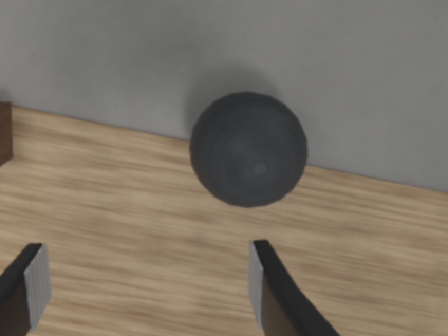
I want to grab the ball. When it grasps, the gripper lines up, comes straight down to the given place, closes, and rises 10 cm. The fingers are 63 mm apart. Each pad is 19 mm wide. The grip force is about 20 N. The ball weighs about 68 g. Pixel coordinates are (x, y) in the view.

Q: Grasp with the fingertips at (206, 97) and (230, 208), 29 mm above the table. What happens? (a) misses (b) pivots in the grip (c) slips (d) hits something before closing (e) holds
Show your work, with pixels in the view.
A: Way in: clear.
The fingers overlap it by 31 mm from their tips.
Width at the pads: 58 mm
Once gripped, the pads press on it about 10° from head-on.
Weight: about 68 g
Center of mass: (246, 148), 15 mm horizontally from the middle of where it's gripped
The pads can hold that.
Answer: e
